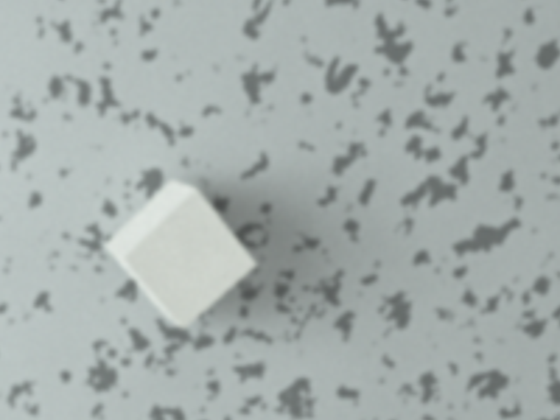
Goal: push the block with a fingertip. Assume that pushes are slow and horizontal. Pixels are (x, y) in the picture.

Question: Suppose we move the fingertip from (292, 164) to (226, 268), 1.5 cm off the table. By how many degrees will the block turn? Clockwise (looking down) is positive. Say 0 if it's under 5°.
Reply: 34

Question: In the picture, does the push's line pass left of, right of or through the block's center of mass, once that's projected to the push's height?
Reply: Right of it

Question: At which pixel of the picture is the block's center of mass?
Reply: (177, 254)

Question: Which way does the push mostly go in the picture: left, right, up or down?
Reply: down
